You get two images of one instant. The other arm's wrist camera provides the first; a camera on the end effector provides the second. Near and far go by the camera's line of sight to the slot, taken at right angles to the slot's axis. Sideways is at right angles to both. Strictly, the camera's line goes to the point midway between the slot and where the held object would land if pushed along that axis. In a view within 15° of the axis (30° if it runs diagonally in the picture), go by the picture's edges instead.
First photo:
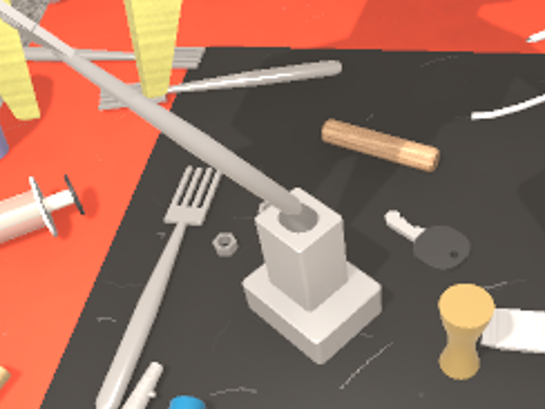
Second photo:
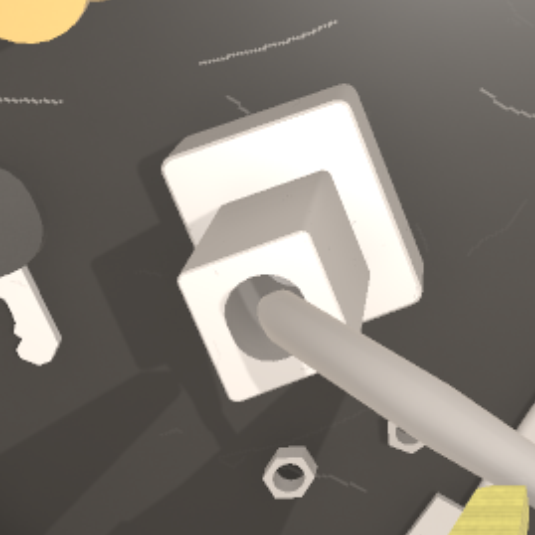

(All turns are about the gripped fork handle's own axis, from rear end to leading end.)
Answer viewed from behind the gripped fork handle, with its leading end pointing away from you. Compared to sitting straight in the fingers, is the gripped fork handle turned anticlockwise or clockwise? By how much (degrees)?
Anticlockwise, 23°
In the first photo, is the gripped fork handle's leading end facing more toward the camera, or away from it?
Away
